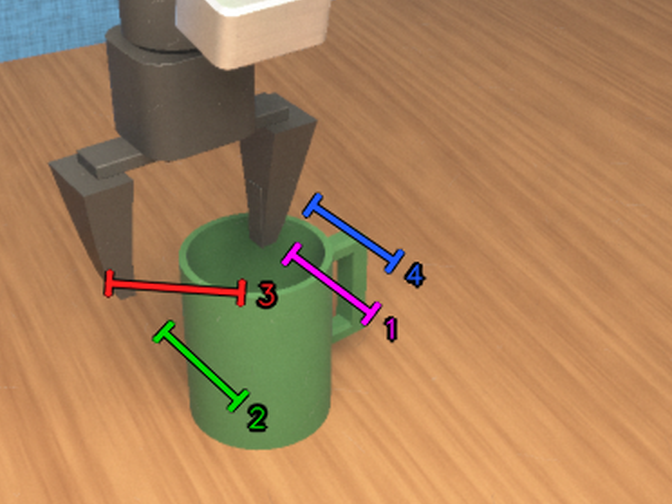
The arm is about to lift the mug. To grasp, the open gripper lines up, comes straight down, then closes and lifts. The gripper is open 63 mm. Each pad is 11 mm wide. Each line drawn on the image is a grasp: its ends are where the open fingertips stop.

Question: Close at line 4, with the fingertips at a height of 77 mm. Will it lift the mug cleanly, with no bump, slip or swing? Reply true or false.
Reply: false
